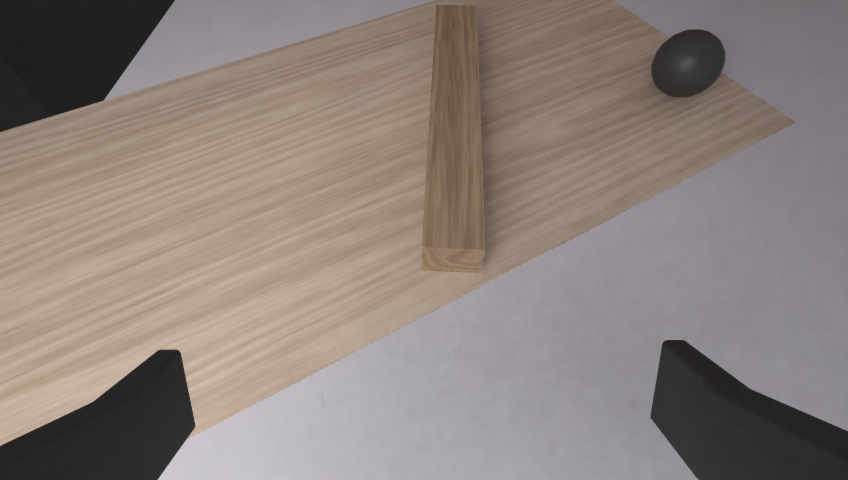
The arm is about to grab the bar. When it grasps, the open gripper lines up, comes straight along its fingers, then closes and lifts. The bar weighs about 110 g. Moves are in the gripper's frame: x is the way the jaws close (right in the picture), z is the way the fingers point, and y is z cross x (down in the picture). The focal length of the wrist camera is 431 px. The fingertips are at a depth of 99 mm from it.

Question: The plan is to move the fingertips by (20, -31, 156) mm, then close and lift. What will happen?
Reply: The fingers miss it, and close on air.

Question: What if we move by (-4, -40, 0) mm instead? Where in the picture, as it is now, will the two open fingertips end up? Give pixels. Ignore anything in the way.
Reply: (131, 220) and (662, 211)

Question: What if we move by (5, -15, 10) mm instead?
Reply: (220, 311) and (665, 303)

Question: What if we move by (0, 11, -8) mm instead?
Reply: (178, 456) and (668, 446)

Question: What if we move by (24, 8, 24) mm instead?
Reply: (320, 360) and (691, 353)
